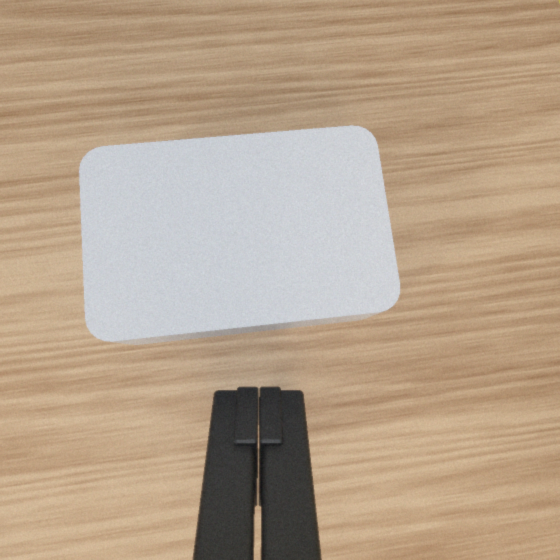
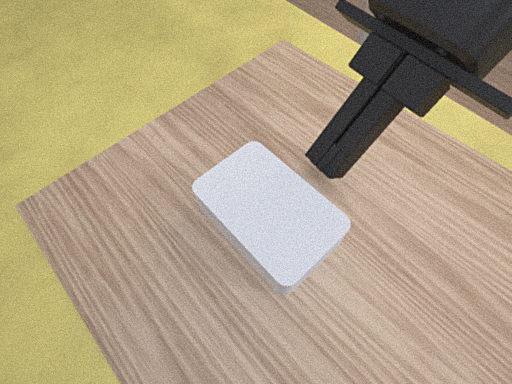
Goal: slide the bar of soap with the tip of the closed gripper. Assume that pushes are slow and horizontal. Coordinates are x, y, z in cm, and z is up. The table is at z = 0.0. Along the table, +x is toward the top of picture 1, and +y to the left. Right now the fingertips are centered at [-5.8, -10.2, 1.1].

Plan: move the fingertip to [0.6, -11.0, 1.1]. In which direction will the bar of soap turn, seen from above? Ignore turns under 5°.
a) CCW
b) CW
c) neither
a
